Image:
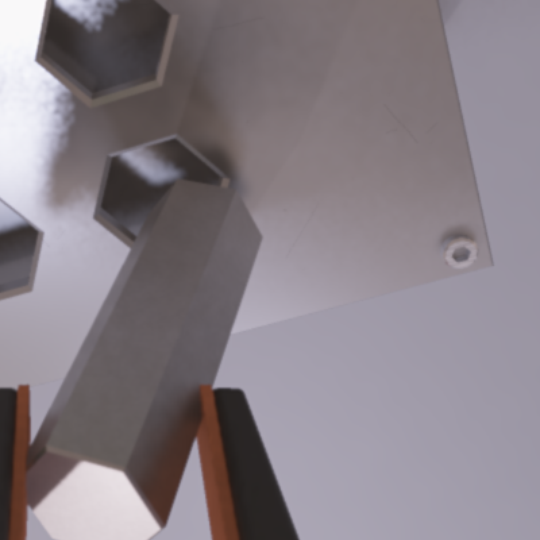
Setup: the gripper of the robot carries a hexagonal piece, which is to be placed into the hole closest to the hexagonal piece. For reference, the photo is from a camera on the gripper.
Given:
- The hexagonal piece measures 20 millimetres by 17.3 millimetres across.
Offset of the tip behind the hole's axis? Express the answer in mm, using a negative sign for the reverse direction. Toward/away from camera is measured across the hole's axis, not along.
3

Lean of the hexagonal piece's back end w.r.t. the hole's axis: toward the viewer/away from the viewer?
away

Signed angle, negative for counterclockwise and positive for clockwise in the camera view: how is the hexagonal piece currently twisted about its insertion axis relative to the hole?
19°

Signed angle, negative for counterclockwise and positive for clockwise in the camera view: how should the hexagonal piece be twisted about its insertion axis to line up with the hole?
-19°

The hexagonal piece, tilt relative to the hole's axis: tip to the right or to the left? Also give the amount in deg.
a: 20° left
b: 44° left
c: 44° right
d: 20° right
d

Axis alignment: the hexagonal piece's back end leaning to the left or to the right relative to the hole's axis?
left

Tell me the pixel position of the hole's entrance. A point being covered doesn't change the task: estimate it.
(160, 198)

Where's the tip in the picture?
(205, 224)

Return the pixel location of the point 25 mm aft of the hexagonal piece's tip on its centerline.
(164, 319)

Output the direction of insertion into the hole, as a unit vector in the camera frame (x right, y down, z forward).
[0.04, -0.39, 0.92]

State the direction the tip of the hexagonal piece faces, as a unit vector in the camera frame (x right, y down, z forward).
[0.35, -0.51, 0.79]

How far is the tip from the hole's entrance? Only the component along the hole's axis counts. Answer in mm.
6 mm

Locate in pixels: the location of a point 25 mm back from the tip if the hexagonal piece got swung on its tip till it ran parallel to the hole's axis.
(219, 302)

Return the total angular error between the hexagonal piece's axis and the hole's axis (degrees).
21°
